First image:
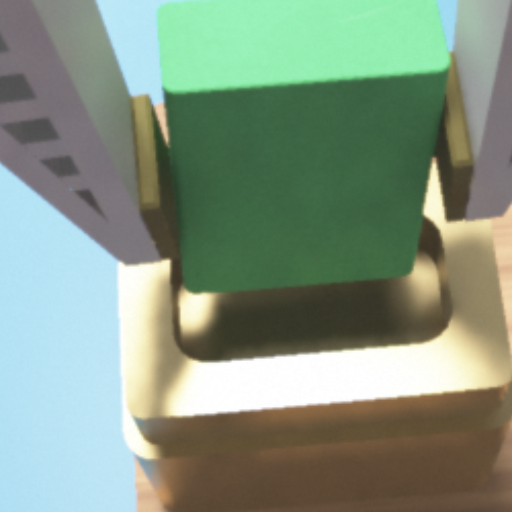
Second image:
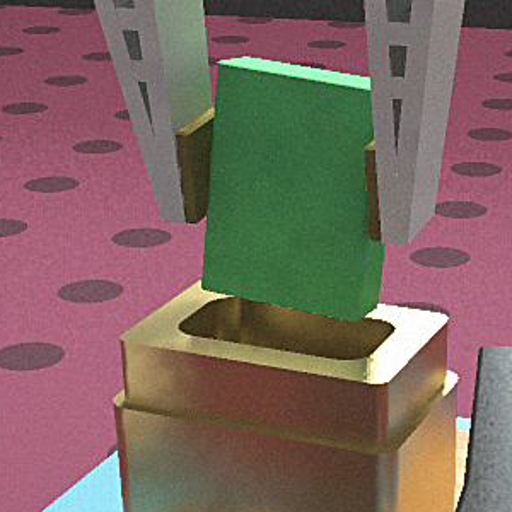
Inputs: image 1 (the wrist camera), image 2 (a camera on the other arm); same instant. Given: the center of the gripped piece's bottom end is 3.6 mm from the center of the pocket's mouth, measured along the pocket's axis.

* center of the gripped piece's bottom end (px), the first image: (295, 245)
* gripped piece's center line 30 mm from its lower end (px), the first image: (299, 90)
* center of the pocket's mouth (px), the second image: (287, 327)
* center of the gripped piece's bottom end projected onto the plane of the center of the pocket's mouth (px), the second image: (290, 317)
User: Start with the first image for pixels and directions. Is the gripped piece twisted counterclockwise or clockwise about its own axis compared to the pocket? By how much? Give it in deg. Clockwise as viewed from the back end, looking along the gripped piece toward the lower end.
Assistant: counterclockwise, 1.7 deg
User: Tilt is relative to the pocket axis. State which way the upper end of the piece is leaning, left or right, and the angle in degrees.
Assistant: Right, 3.6 degrees
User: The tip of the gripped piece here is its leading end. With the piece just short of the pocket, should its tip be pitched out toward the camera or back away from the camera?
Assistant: Back away from the camera
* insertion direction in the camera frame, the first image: [0.06, 0.37, 0.93]
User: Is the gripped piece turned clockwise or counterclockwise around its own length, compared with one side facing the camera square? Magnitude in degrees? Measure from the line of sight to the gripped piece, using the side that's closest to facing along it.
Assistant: counterclockwise, 7.8 deg
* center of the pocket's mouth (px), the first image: (308, 285)
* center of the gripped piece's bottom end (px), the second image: (289, 298)
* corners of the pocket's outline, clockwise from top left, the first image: (167, 232), (438, 206), (457, 341), (174, 367)
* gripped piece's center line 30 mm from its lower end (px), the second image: (306, 125)
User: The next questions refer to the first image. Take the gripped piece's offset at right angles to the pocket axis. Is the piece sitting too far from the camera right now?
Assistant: Yes
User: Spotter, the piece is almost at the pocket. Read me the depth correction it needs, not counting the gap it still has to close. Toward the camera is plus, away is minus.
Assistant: +4.1 mm
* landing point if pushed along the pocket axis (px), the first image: (296, 257)
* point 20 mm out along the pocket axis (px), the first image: (304, 215)
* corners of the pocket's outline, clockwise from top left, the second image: (167, 331), (219, 293), (404, 322), (362, 363)
